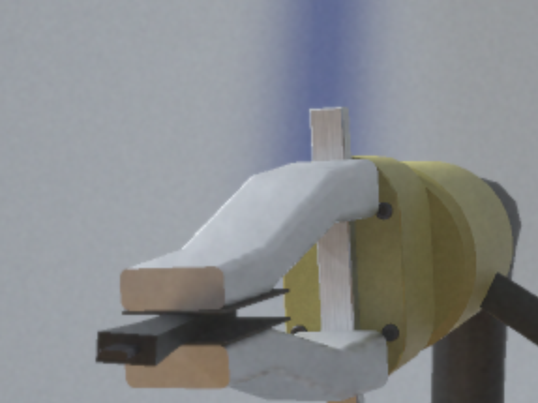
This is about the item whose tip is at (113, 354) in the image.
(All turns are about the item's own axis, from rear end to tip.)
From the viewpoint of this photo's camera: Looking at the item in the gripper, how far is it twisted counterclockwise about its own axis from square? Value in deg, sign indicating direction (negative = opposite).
-6
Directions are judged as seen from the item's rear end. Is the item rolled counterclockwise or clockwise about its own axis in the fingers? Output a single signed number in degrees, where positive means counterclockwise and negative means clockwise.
6
